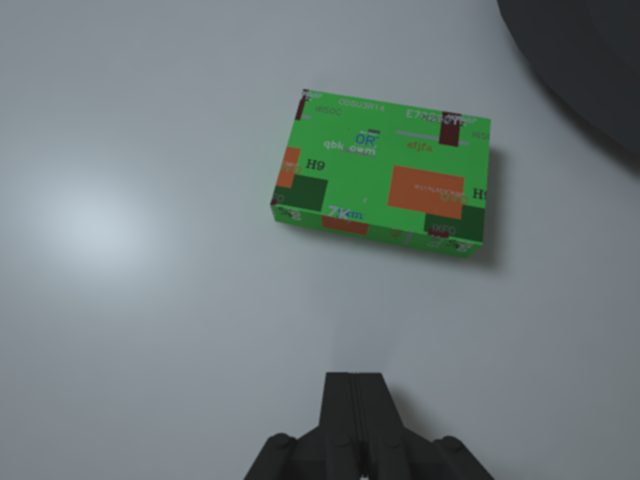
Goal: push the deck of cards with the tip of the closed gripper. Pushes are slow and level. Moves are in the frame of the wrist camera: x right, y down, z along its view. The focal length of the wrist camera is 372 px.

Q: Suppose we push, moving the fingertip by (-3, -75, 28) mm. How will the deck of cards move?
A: It slides, and turns clockwise by about 15° (seen from above).

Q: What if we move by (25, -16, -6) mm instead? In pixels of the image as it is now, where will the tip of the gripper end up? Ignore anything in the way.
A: (426, 347)

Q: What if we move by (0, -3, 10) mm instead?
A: (351, 369)
